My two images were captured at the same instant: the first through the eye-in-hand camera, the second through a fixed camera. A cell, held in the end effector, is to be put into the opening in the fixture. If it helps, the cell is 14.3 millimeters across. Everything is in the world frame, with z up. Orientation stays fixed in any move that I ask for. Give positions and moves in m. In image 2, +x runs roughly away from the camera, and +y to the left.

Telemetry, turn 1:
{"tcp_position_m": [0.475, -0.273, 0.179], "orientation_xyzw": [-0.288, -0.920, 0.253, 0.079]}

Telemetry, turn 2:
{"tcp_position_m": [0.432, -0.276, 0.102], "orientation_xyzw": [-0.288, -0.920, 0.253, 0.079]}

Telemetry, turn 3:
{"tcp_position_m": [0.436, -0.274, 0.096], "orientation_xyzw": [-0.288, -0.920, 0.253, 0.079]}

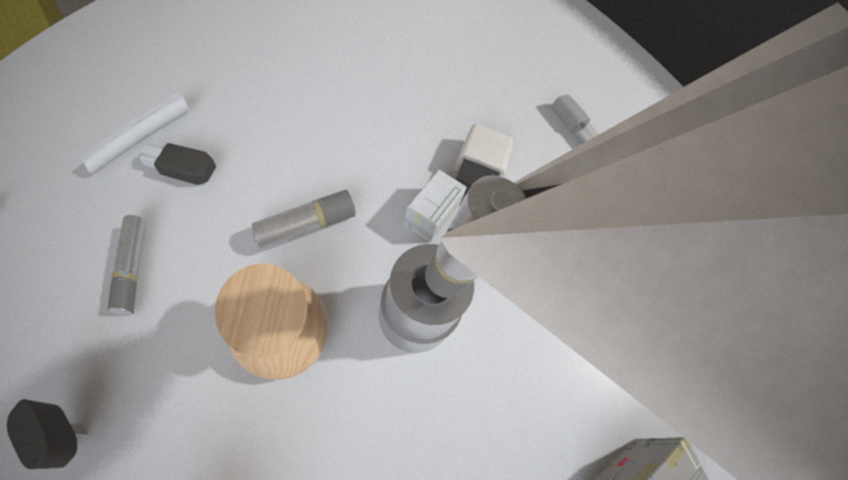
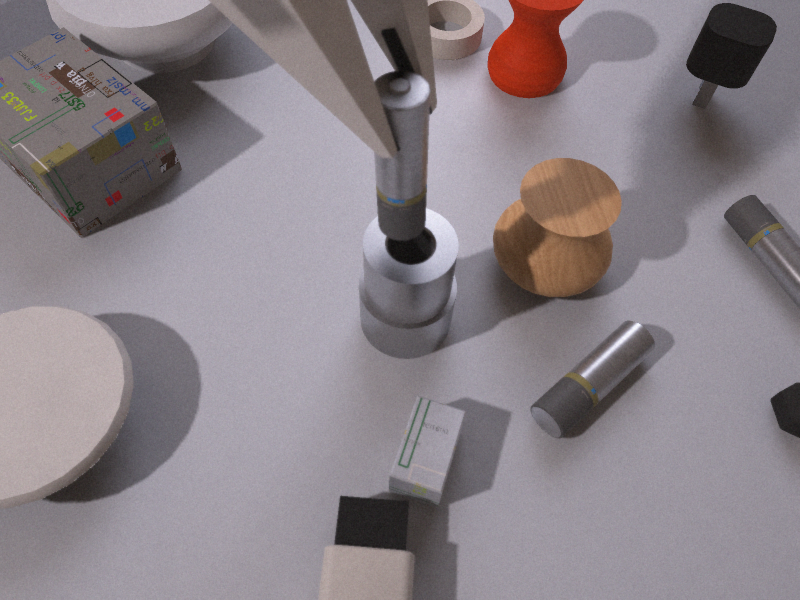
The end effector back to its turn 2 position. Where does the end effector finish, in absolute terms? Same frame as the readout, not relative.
[0.432, -0.276, 0.102]

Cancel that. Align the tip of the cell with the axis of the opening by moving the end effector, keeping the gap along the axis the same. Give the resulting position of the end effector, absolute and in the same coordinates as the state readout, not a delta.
[0.436, -0.277, 0.096]
